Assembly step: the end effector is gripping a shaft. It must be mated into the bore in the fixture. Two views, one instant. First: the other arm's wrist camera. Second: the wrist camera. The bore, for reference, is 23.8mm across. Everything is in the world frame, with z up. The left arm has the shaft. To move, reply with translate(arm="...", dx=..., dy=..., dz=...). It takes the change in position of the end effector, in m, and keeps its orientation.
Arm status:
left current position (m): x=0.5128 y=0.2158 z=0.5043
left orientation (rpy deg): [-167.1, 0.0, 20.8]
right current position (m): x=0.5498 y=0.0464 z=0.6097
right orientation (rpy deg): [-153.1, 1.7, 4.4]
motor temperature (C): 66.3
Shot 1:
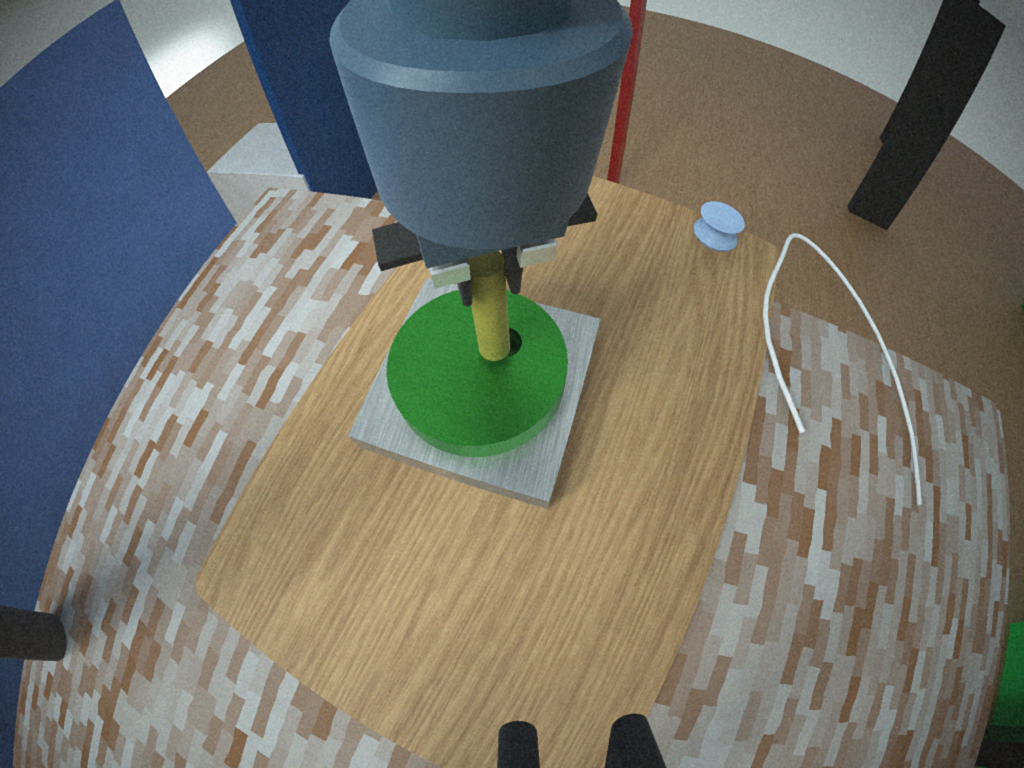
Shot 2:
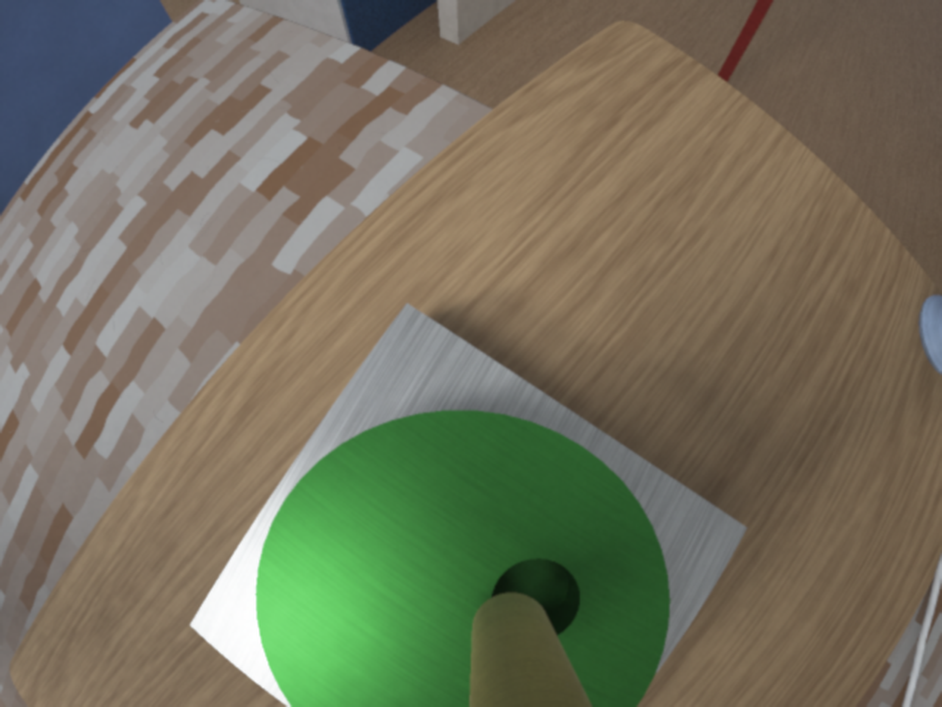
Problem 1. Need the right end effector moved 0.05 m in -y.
translate(arm="right", dx=0.0000, dy=-0.0500, dz=0.0000)
